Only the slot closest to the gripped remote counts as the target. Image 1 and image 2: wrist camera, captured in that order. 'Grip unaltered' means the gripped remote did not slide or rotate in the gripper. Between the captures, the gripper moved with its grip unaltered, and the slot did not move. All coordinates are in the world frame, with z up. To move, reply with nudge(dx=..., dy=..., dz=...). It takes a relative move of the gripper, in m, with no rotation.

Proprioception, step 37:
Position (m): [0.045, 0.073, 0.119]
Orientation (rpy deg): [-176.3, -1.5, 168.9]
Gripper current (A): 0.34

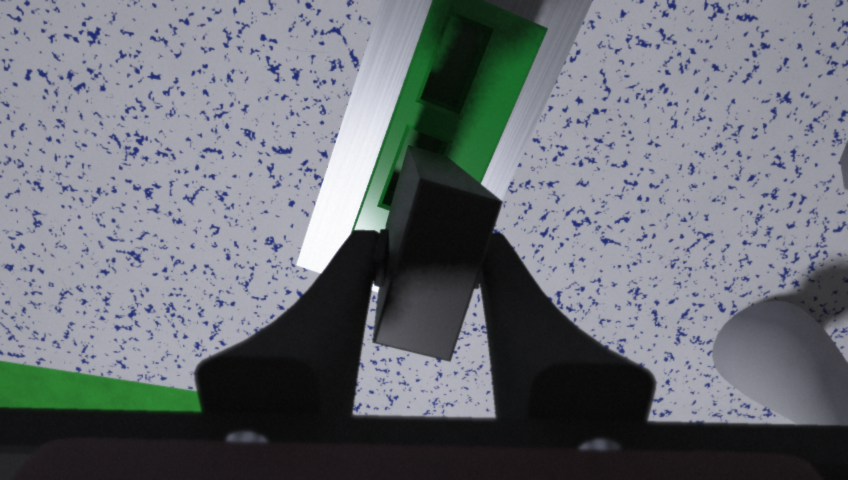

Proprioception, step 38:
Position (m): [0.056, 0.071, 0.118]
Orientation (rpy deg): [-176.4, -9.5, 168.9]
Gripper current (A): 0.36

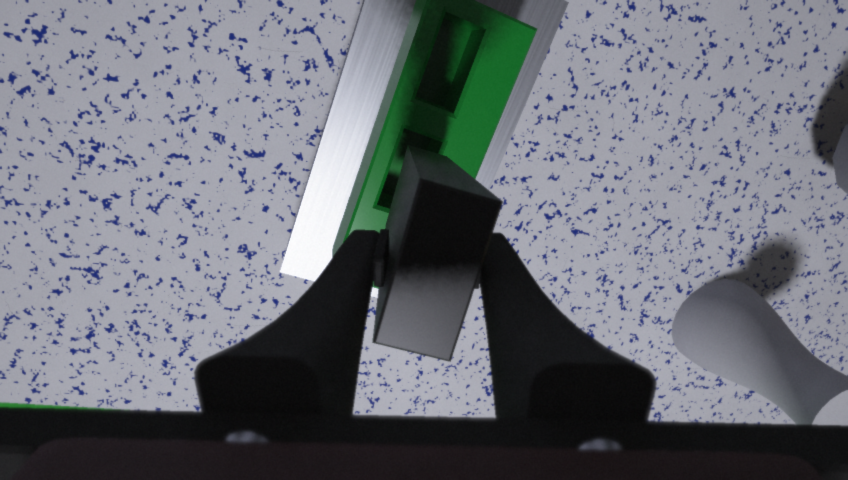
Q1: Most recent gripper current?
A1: 0.36 A
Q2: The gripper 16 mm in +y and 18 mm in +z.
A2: nudge(dx=0.000, dy=0.016, dz=0.018)
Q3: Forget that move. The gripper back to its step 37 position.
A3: nudge(dx=-0.011, dy=0.002, dz=0.001)
